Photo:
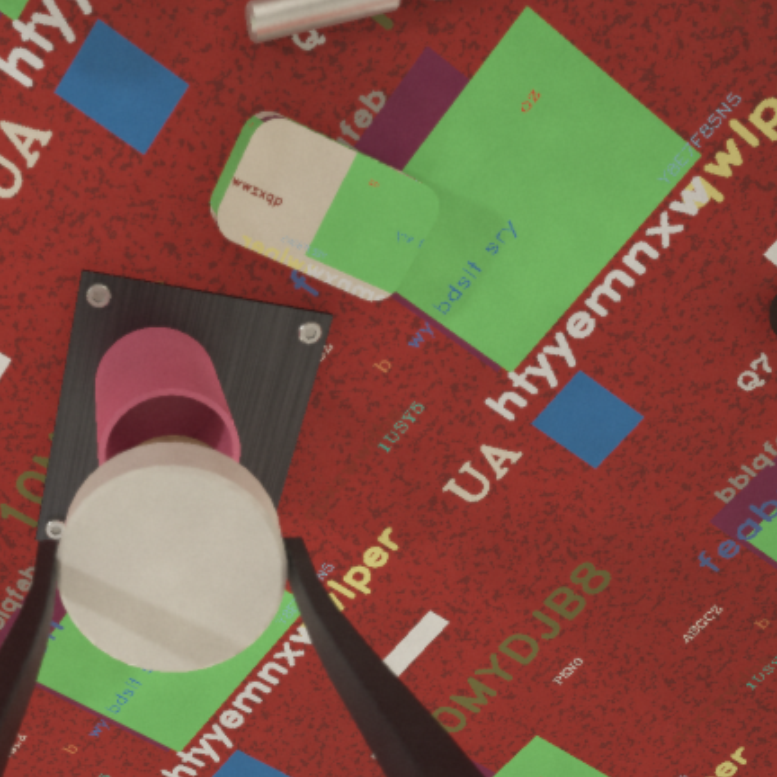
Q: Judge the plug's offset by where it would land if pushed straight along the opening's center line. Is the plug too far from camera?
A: No

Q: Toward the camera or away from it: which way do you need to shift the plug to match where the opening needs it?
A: Away

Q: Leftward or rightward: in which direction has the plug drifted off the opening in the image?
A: Leftward

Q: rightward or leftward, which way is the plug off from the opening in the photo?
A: leftward

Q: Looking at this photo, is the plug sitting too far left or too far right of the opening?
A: It's sitting too far left.

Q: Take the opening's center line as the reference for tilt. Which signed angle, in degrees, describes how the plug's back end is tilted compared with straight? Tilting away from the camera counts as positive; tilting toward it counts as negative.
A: -6°

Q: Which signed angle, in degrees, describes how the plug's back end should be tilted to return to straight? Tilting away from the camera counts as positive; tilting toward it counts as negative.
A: +6°

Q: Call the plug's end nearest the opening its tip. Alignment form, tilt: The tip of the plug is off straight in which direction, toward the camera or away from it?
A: The tip is off straight by 6° away from the camera.

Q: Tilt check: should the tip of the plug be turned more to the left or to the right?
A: left

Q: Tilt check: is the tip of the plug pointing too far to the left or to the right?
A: right

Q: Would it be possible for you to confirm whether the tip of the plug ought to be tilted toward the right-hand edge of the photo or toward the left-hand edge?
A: It ought to be tilted toward the left-hand edge.
